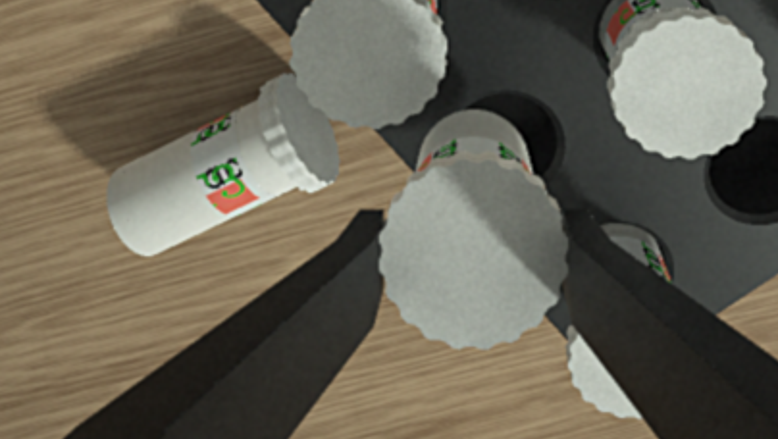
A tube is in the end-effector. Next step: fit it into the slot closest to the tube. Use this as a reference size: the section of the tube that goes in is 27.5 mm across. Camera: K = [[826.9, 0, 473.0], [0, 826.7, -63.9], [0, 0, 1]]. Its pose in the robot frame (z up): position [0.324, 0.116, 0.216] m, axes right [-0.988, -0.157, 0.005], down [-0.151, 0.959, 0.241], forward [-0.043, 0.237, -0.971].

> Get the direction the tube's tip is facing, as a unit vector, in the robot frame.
[-0.04, 0.24, -0.97]
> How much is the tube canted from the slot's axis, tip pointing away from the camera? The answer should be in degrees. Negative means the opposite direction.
14
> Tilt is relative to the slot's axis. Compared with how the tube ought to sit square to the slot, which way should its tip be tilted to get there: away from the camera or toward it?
Toward it
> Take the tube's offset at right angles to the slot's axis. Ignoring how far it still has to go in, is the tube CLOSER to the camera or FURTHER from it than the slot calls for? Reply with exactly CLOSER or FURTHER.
CLOSER
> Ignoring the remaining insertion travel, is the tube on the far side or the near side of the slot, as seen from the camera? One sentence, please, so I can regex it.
It is on the near side.
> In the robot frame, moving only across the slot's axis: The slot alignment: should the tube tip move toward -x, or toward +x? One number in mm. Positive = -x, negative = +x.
8.8
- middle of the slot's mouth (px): (504, 146)
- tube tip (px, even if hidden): (473, 163)
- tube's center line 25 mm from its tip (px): (473, 194)
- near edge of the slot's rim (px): (502, 96)
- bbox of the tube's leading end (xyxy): [424, 114, 522, 212]
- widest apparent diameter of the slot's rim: 108 px
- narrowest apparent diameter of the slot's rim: 98 px
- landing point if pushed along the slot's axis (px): (473, 135)
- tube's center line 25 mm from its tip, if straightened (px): (474, 220)
